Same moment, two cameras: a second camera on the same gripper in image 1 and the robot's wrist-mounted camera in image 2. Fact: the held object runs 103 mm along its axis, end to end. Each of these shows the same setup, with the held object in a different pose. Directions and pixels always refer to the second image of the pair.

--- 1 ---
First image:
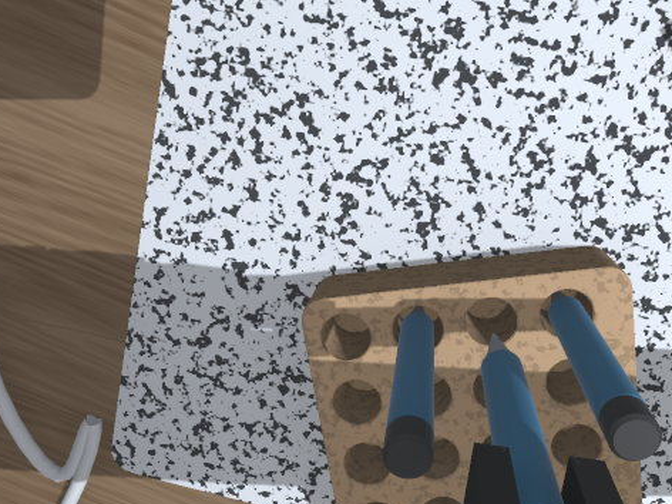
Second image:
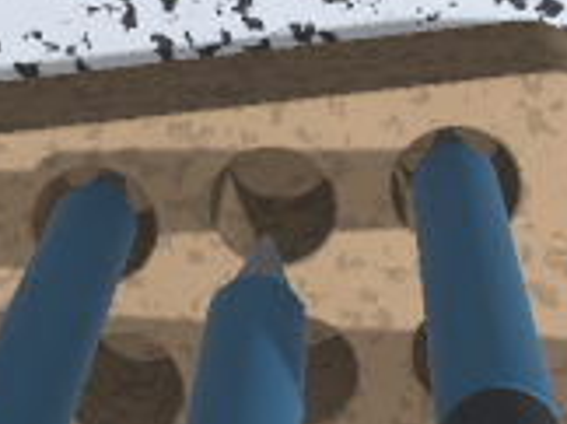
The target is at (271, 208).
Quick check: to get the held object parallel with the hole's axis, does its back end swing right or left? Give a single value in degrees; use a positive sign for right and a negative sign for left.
0
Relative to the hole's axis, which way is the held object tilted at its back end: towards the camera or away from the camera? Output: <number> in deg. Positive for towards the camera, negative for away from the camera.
0
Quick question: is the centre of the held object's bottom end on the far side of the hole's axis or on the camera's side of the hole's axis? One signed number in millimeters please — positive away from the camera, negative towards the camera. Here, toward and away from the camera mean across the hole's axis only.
0.0

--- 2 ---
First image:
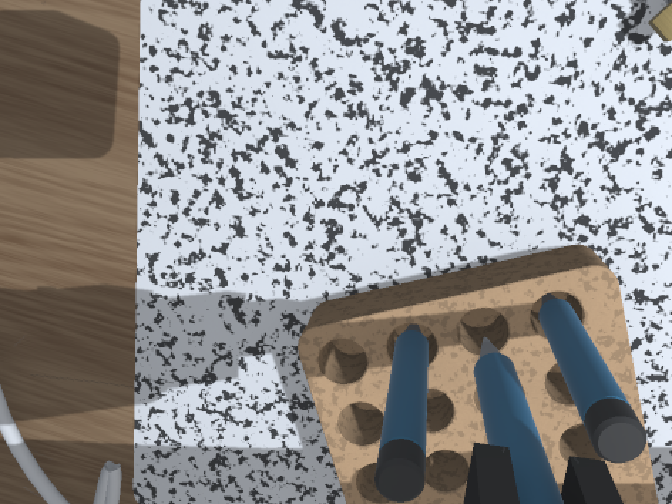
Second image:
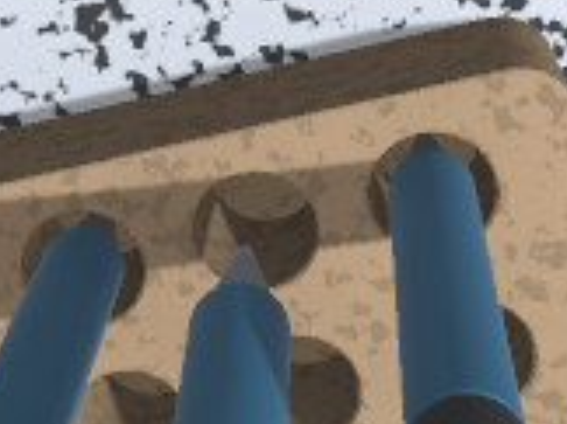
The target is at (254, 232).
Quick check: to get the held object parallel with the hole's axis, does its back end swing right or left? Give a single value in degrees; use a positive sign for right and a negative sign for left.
-2
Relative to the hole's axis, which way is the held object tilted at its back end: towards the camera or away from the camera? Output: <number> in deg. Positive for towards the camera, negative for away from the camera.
1
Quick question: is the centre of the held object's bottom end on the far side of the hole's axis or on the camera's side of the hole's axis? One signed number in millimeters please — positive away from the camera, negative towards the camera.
-2.5

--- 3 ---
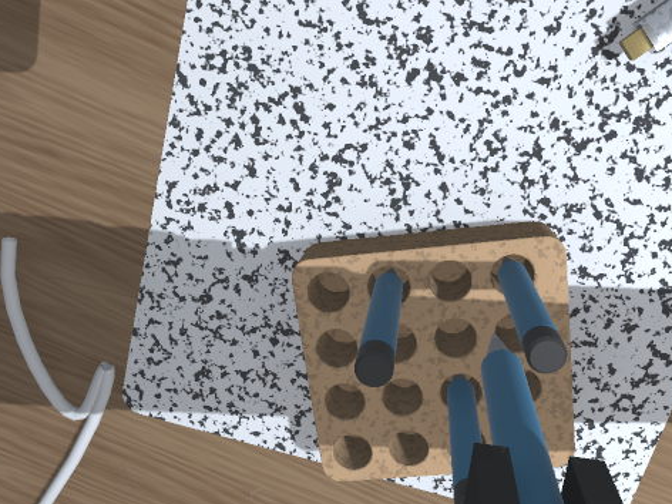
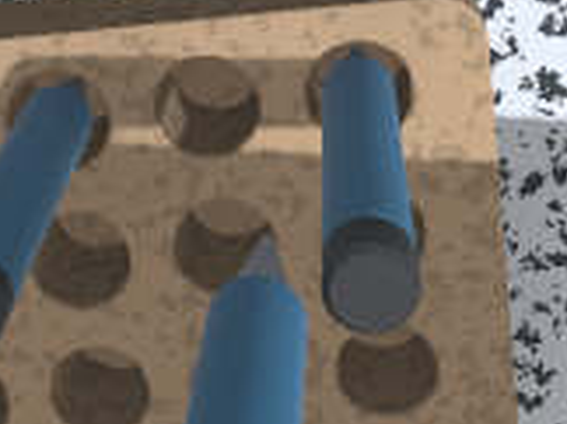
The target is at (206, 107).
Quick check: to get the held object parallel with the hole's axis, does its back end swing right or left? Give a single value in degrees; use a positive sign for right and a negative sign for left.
1
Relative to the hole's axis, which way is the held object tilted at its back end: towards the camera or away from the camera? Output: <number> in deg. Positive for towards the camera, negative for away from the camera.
0
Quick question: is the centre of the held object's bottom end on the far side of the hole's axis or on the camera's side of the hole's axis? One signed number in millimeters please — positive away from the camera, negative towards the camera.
-2.0

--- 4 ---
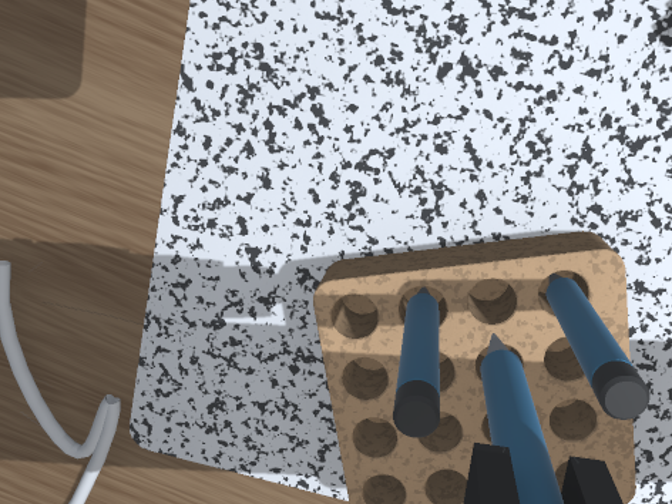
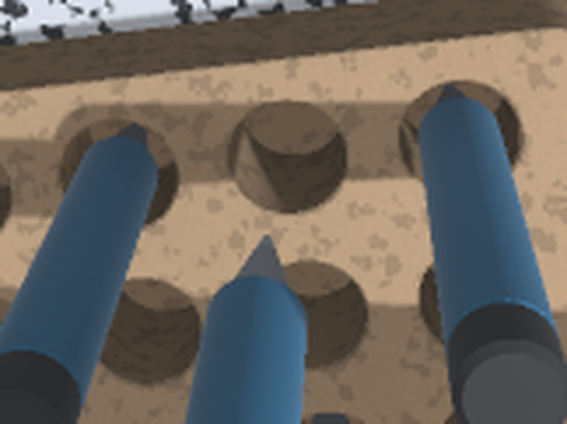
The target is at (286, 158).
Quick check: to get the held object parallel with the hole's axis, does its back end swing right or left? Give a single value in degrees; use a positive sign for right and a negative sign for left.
0
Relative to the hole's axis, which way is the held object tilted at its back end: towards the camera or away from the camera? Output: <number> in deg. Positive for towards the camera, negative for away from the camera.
0
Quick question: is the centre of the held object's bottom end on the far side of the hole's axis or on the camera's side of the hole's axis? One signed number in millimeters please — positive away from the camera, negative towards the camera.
2.4
